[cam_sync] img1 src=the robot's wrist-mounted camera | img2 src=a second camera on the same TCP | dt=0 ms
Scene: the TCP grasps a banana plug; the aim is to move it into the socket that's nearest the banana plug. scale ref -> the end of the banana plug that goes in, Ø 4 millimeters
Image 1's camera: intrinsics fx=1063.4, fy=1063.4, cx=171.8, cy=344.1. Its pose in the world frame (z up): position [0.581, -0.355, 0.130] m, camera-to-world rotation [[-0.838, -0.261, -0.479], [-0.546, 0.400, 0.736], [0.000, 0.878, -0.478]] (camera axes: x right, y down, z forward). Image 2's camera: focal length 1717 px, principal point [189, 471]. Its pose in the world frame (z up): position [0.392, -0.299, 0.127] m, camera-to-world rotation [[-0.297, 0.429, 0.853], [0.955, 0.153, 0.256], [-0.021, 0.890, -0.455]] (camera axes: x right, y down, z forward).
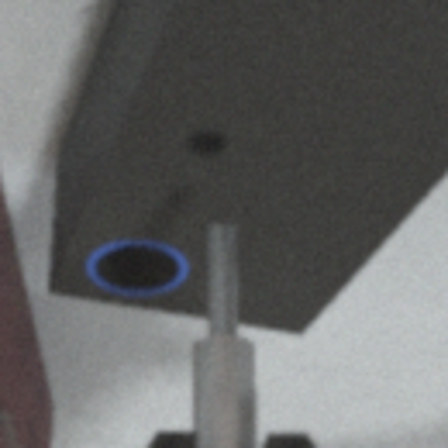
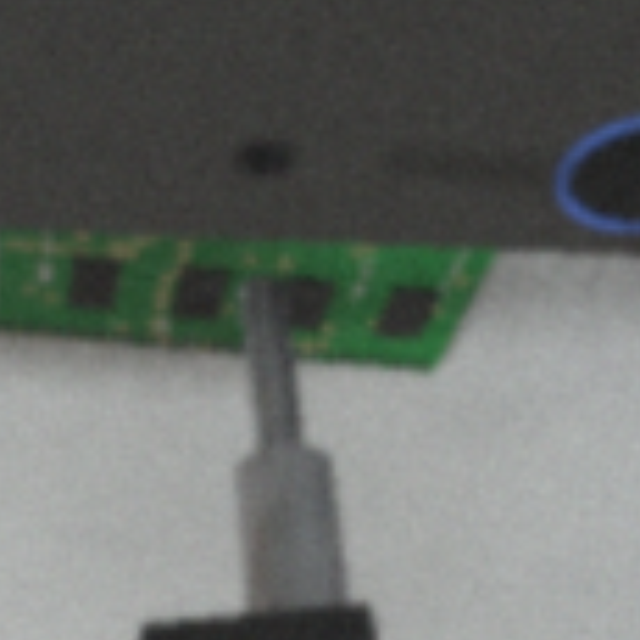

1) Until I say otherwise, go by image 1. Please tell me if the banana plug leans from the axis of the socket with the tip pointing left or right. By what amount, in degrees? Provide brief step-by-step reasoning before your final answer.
Tip at [221, 227]
30 mm back along its center line: [224, 434]
If it were straight, that would be at [227, 425]
The difference has a component of 2.4 px left
At about 7.96 px/mm, that's 2.4 / 7.96 = 0.3 mm
Its tail end leans asin(0.3 / 30) = 1° that way, so its tip points right
Final answer: right, 1°

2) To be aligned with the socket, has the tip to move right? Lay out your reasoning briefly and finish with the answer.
Tip at [221, 227], socket at [207, 143]
Gap along the axis ≈ 14.5 mm
Pushed straight in, it lands at [219, 144]
Its miss has a component of 12.2 px right
Scale that way ≈ 6.93 px/mm
Offset = 12.2 / 6.93 = 1.8 mm
Final answer: no

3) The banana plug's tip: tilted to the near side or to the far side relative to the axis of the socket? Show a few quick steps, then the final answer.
If it were straight, the banana plug would be seen about 55° from end-on
It's seen about 61° from end-on
Its tail end leans 61 - 55 = 6° to the far side, so its tip points to the near side
Final answer: near side

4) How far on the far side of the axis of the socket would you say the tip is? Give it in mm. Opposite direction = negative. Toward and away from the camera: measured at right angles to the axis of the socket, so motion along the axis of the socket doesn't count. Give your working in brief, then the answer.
Image 1: tip at [221, 227], socket at [207, 143]
Image 2: tip at [262, 283], socket at [265, 158]
Let g be the gap along the axis, d the offset away from image 1's camera, and s the offset to the right in image 1
s ≈ 1.8 mm
In image 1 it looks 11.4 mm out along the axis: 0.77 g + 0.63 d = 11.4
In image 2 it looks -0.2 mm across the axis (right is positive): 0.96 d - 0.28 s = -0.2
Solving: g = 14.5 mm, d = 0.3 mm
Final answer: 0.3
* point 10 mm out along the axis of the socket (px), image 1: [208, 199]
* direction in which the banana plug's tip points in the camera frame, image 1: [0.01, -0.92, 0.39]
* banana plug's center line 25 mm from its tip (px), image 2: [291, 547]
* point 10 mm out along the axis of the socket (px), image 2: [265, 251]
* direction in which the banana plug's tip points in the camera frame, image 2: [-0.07, -0.88, 0.47]
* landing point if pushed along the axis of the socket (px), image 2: [263, 146]
